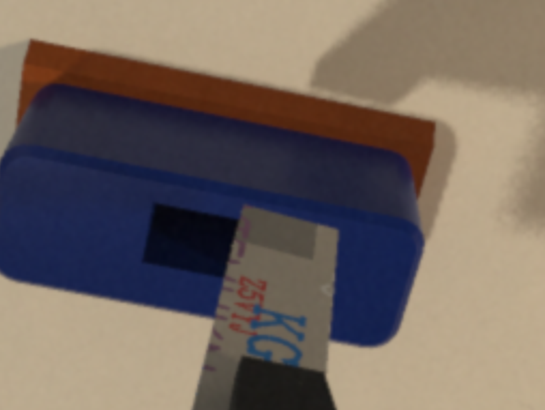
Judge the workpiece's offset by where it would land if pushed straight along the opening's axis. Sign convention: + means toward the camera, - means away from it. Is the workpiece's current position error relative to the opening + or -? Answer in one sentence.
The error is +.
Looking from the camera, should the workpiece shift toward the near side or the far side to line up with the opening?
Far side
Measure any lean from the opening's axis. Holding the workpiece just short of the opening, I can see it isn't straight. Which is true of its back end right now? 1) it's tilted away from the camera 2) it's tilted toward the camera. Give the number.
2
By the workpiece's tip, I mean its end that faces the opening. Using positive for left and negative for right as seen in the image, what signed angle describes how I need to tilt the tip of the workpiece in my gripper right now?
3.7°
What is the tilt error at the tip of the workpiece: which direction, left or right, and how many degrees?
Right, 3.7°
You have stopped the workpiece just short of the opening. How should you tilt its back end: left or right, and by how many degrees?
Right, 3.7°
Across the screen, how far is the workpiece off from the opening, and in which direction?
12.5 mm to the right
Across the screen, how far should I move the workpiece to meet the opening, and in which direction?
12.5 mm to the left
